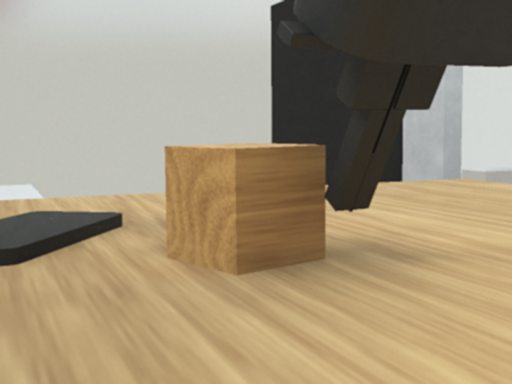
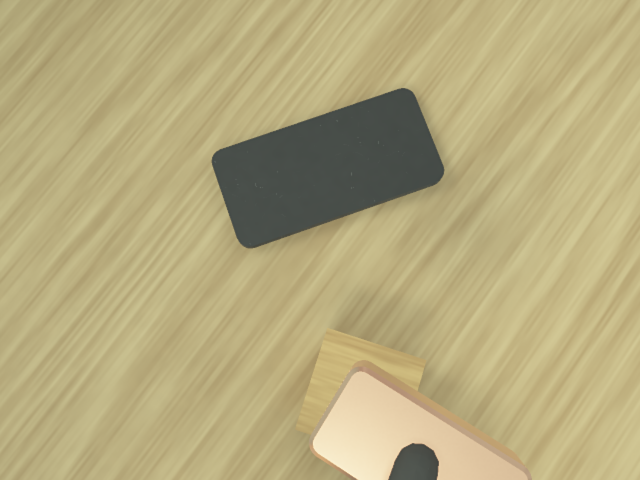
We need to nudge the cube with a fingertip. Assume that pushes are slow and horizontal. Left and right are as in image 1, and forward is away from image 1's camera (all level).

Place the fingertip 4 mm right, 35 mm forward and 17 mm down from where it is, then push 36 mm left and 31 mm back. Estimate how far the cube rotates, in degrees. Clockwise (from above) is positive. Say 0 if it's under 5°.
39
